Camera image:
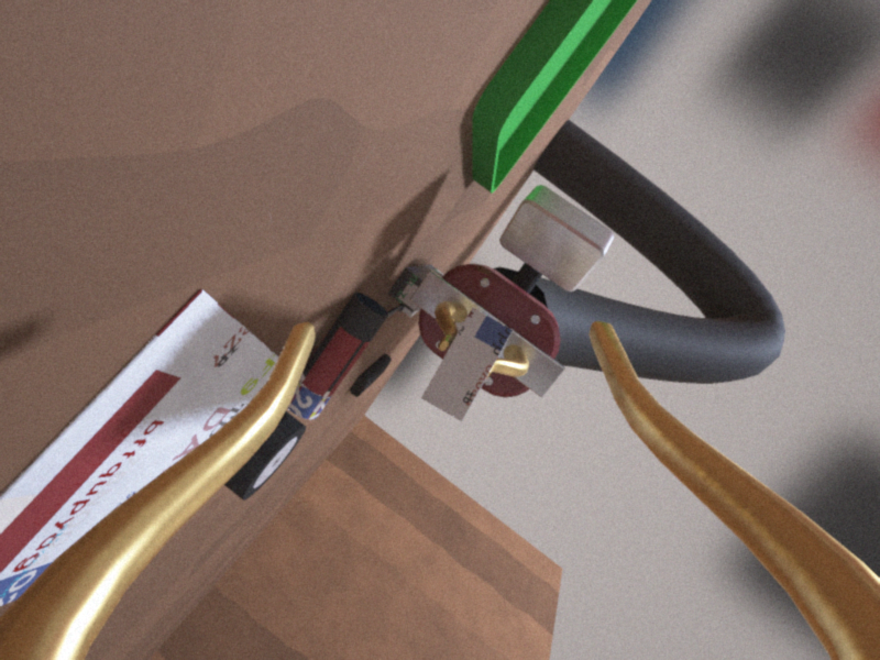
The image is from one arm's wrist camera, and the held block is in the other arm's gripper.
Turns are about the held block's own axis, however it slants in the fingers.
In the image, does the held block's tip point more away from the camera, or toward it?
Toward

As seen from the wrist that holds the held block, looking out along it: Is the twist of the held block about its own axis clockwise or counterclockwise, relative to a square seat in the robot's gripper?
Clockwise

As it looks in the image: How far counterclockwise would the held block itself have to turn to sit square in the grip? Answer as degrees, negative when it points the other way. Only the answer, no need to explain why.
-7

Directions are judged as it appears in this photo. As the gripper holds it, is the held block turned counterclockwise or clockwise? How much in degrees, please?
Counterclockwise, 7°
